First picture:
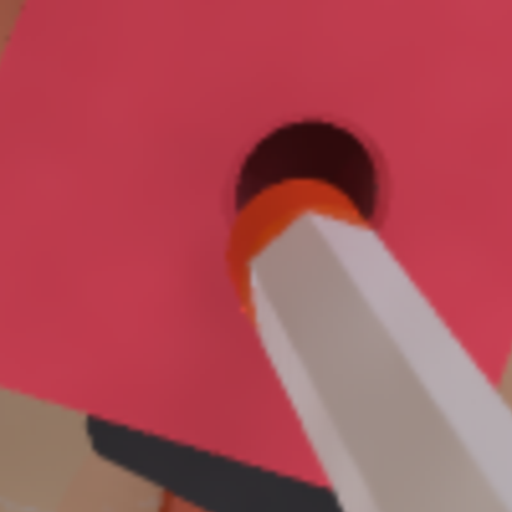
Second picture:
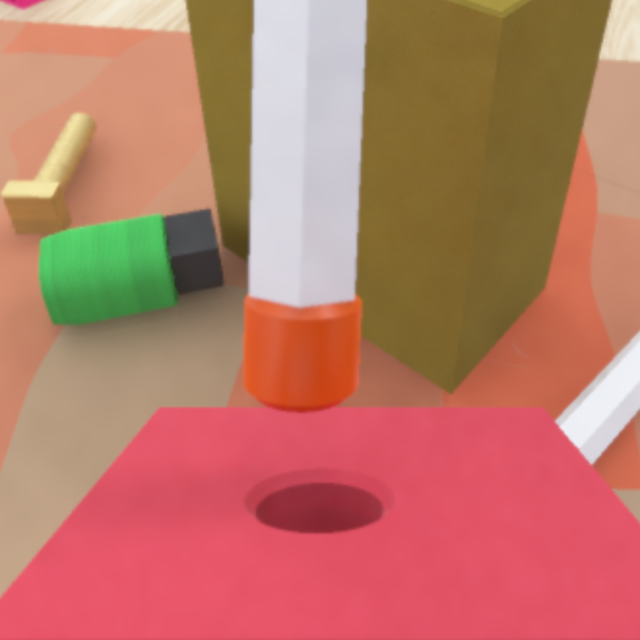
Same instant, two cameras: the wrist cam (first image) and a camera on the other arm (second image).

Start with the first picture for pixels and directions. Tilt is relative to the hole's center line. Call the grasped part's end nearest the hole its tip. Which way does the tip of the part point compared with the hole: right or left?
Left

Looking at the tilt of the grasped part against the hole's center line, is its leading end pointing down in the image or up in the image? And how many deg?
up, 1°

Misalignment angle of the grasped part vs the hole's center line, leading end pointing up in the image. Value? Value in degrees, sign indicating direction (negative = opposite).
1

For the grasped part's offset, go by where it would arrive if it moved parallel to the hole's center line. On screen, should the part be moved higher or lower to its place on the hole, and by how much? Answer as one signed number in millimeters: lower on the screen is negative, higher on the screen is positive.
+1.3 mm

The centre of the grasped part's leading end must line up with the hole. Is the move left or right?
right

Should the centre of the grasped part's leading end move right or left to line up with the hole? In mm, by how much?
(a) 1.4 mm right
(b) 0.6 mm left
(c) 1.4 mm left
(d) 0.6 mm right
a
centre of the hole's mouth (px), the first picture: (307, 194)
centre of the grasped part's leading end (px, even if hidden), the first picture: (293, 244)
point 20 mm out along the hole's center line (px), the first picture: (318, 268)
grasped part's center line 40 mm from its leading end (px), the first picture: (419, 449)
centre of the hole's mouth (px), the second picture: (319, 497)
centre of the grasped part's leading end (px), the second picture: (300, 392)
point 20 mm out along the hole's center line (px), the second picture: (319, 269)
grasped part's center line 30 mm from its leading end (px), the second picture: (311, 44)
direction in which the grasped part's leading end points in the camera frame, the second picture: [-0.04, 0.99, 0.16]
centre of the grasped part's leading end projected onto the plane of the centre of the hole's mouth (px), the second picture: (300, 493)
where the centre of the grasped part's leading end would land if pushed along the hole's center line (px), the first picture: (289, 212)

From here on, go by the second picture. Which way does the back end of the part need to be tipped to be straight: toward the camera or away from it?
The back end needs to be tipped away from the camera.

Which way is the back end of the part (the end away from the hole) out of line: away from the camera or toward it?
Toward it
